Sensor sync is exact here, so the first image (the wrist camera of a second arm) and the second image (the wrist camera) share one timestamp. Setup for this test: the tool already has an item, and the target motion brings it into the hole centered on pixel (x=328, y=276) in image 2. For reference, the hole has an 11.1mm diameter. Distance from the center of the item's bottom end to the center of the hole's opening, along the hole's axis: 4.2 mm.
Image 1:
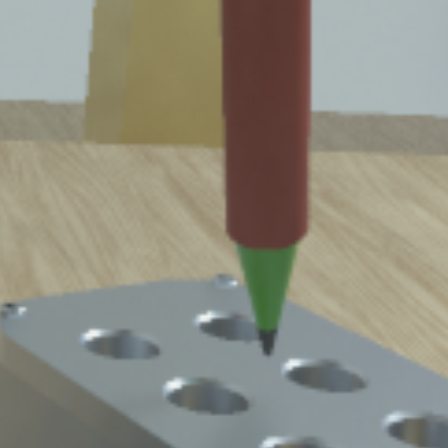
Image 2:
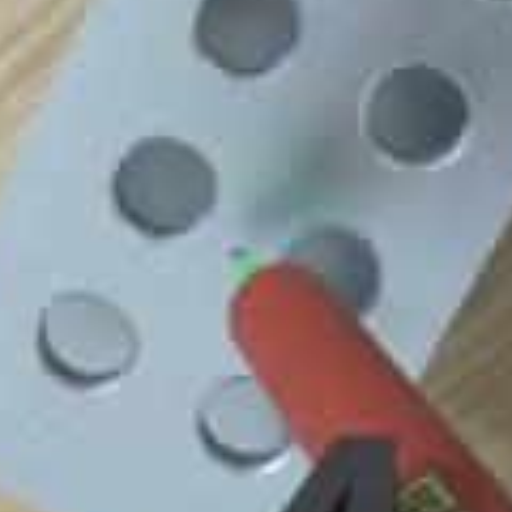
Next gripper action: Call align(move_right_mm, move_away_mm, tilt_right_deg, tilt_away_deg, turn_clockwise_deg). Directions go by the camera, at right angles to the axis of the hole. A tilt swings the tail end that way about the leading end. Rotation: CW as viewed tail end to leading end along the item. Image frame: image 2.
align(10.3, 1.3, -18, 5, 0)
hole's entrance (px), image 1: (208, 395)
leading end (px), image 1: (267, 354)
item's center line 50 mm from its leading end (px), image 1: (265, 19)
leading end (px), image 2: (236, 253)
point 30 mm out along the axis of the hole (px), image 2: (310, 379)
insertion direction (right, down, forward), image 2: [0.00, -0.21, 0.98]
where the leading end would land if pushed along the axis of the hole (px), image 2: (240, 241)
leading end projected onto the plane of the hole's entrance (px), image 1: (264, 382)
